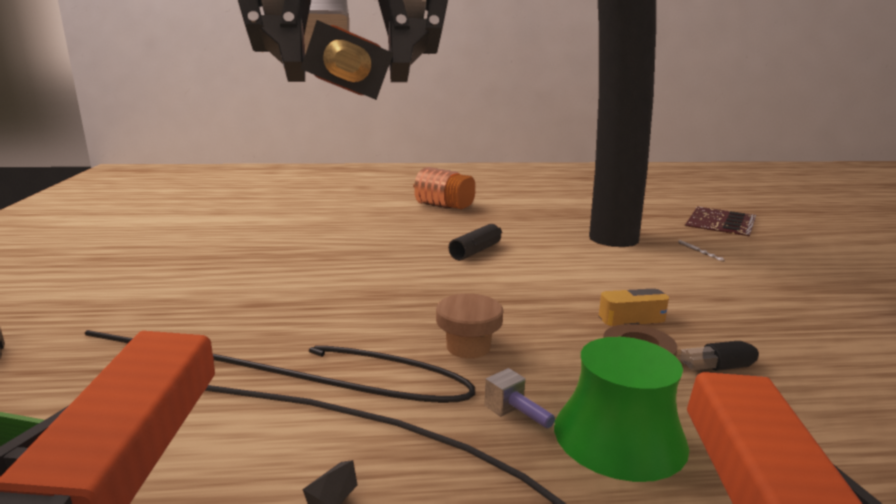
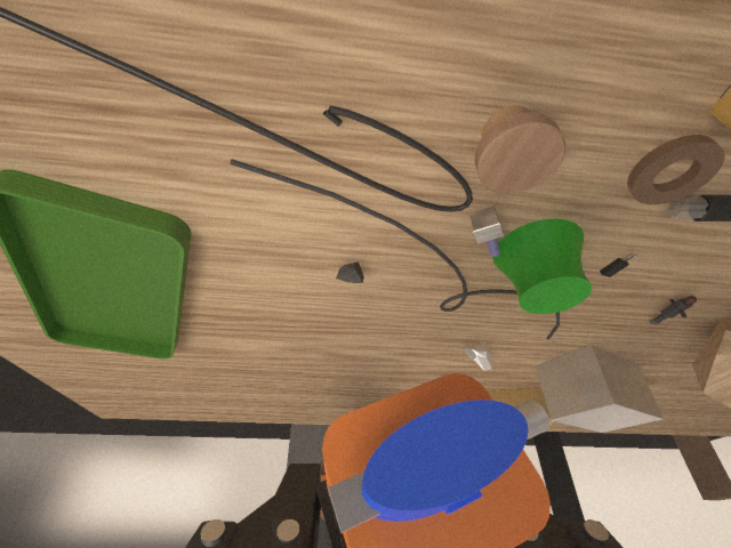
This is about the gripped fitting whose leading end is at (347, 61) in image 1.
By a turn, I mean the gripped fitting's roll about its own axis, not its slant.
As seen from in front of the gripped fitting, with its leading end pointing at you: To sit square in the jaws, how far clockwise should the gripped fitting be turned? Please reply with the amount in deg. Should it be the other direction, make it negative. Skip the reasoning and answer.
-22

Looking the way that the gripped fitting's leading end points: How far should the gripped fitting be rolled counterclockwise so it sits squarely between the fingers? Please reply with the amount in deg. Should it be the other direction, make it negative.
-22

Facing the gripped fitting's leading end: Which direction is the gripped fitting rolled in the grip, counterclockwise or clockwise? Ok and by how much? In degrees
22 degrees clockwise

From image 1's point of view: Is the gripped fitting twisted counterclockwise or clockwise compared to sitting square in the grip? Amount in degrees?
22 degrees clockwise

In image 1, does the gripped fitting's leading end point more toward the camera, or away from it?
toward
